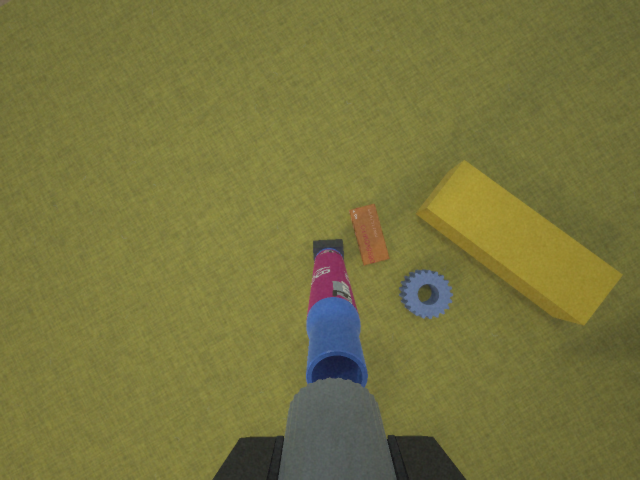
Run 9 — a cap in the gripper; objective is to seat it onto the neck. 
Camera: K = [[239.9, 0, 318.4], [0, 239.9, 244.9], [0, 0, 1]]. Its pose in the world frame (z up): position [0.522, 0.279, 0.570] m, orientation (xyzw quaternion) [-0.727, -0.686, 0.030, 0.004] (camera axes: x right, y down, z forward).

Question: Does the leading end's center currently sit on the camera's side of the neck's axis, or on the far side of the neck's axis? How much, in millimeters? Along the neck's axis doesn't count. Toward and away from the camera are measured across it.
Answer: Far side, 2.5 mm
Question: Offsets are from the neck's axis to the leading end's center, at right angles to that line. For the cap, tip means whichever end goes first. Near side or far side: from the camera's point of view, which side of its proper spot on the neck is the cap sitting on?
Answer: Far side
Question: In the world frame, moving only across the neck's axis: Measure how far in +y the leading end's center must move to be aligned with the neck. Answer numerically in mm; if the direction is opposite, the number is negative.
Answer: +1.3
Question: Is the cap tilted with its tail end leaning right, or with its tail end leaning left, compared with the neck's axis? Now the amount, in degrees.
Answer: 0 deg
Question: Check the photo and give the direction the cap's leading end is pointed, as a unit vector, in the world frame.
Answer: [-0.31, 0.00, -0.95]
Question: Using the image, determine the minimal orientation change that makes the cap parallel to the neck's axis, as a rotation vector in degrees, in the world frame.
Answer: [0, -3, 0]
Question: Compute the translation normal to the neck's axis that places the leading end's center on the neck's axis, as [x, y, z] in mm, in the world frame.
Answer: [-2.4, 1.3, 0.7]
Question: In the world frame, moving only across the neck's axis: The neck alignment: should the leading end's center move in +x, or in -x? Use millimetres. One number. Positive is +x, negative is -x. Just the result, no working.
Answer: -2.4
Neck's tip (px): (336, 377)
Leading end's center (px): (333, 414)
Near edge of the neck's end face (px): (335, 350)
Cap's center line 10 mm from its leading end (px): (336, 462)
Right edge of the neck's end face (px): (368, 376)
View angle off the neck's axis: 42 deg
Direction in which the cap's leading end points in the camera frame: [0.02, -0.27, 0.96]
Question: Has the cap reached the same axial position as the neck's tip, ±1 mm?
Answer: No
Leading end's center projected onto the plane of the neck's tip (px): (332, 385)
